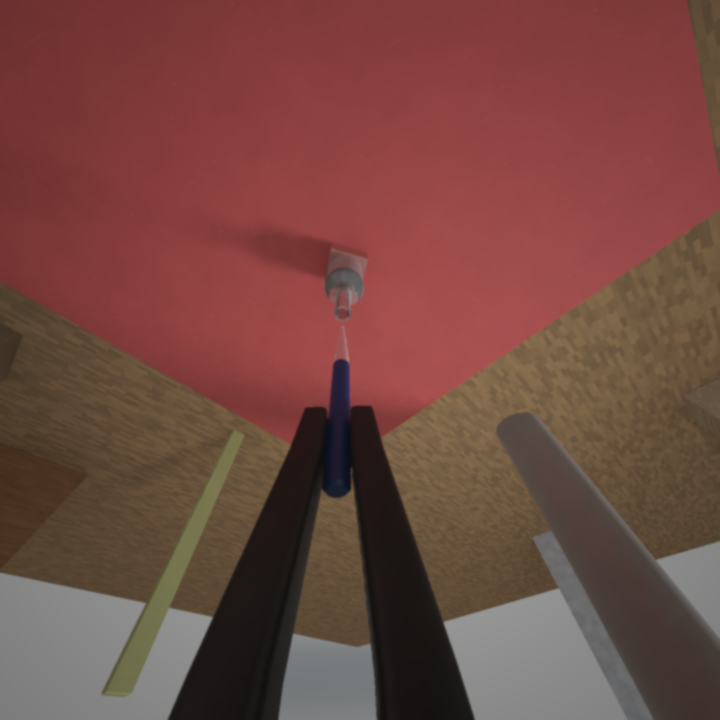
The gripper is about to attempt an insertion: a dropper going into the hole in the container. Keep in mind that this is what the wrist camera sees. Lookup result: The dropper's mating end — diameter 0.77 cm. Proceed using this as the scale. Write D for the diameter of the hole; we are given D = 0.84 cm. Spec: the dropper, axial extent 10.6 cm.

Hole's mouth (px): (342, 314)
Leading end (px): (342, 326)
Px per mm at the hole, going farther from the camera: 1.4
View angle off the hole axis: 23 degrees
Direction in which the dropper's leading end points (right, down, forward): [-0.04, -0.53, 0.85]
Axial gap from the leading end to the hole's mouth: 19.8 mm
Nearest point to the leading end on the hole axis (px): (341, 326)
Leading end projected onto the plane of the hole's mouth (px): (343, 314)
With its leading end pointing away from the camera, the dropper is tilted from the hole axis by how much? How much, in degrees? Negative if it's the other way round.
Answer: 1
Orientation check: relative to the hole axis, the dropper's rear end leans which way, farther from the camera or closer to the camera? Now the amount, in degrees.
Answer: Closer, 1 degree
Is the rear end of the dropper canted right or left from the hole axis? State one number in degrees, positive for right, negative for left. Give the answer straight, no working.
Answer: 1
